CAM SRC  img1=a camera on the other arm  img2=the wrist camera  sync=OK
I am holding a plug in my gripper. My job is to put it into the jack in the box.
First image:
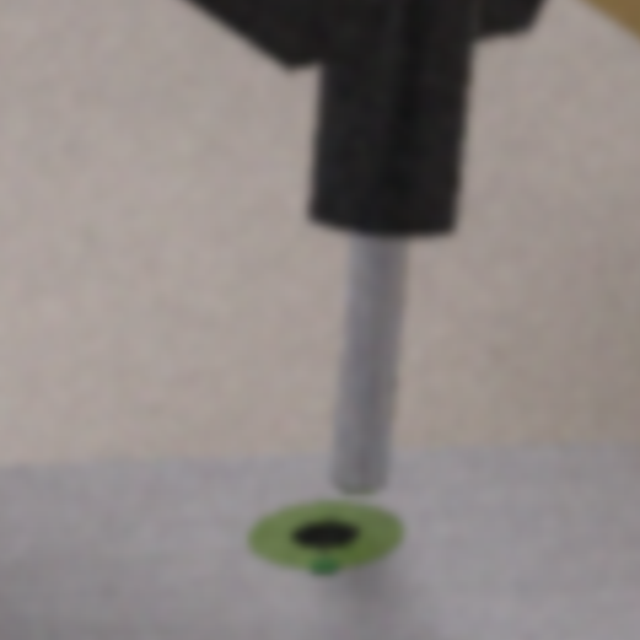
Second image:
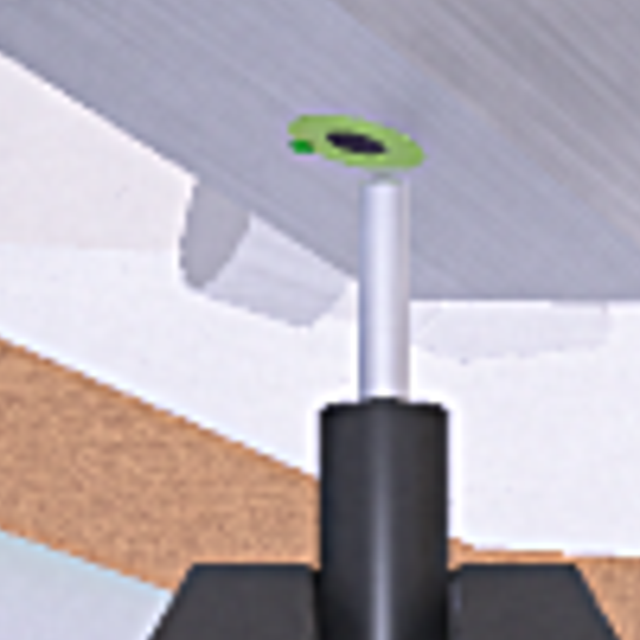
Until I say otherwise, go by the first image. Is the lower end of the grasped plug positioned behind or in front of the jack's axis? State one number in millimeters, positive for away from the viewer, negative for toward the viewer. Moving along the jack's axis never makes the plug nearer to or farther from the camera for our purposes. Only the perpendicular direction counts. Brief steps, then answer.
The first image: tip at [357, 490], jack at [326, 535]
The second image: tip at [384, 182], jack at [356, 142]
Let g be the gap along the axis, d the offset away from the first image's camera, and s the offset to the right in the first image
s ≈ 2.2 mm
In the first image it looks 2.9 mm out along the axis: 0.9 g + 0.43 d = 2.9
In the second image it looks 2.7 mm across the axis (right is positive): 0.75 d + 0.66 s = 2.7
Solving: g = 2.4 mm, d = 1.7 mm
Final answer: 1.7
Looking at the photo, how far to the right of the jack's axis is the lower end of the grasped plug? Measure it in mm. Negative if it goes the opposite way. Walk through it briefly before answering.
Tip at [357, 490], jack at [326, 535]
Gap along the axis ≈ 2.4 mm
Pushed straight in, it lands at [358, 522]
Its miss has a component of 33.1 px to the right
Scale that way ≈ 14.84 px/mm
Offset = 33.1 / 14.84 = 2.2 mm
Final answer: 2.2
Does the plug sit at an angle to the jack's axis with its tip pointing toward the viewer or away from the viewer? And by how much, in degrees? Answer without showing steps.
10° toward
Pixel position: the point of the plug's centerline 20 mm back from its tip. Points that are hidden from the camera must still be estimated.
[384, 191]
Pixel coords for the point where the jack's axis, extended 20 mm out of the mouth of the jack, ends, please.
[311, 253]
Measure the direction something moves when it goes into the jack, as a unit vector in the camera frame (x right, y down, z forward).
[0.06, 0.84, 0.55]
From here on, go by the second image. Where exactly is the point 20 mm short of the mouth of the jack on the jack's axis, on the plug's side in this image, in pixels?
[298, 391]
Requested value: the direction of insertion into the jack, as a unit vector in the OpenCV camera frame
[0.21, -0.94, 0.27]
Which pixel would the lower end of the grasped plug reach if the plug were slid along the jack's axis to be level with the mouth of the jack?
[390, 153]
